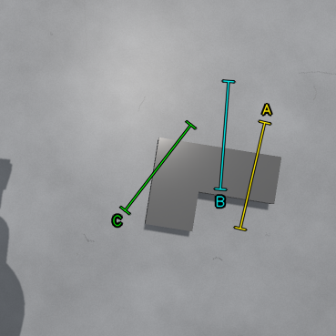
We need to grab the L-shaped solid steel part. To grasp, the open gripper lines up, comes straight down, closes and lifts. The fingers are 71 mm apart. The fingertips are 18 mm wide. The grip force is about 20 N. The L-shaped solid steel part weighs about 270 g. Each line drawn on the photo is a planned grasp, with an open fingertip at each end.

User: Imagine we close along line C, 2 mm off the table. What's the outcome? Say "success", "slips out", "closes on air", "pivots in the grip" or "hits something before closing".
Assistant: slips out
